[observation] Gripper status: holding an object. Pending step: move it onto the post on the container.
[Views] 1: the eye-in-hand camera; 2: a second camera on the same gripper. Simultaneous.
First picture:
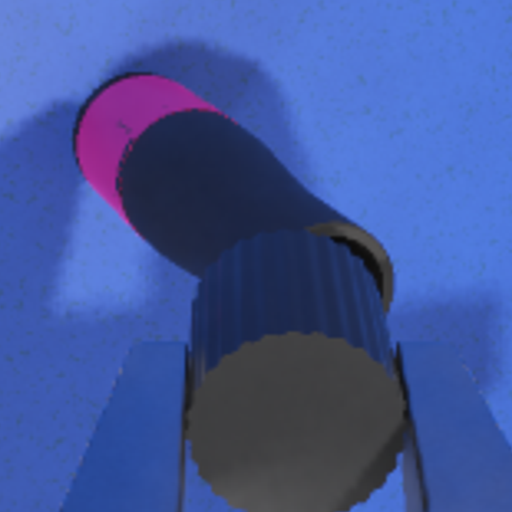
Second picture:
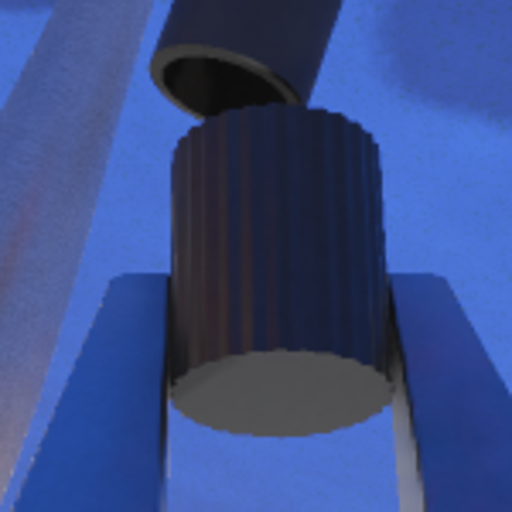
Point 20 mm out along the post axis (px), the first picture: [402, 354]

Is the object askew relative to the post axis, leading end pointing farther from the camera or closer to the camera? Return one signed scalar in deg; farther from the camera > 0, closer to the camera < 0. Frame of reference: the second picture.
8

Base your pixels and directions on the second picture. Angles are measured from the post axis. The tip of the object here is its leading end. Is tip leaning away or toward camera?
away

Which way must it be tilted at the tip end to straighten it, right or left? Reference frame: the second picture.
right

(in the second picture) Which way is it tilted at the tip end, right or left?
left

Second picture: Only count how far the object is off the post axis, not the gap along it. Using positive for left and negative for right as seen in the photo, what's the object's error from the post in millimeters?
-6.8 mm

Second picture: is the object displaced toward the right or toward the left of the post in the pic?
toward the right
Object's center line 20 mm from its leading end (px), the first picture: [294, 405]
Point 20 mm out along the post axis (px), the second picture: [161, 272]
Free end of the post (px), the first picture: [328, 293]
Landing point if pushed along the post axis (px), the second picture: [292, 112]
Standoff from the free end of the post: 5.5 mm
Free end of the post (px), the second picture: [225, 94]
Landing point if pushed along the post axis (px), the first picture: [268, 302]
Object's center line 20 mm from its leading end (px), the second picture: [279, 347]
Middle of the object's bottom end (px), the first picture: [286, 318]
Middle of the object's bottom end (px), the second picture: [275, 160]

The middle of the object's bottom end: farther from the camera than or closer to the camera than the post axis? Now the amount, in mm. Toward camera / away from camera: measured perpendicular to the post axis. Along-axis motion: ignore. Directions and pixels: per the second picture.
Closer, 1.1 mm

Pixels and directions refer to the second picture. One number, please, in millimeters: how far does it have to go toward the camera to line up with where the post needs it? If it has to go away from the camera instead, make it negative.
-1.1 mm
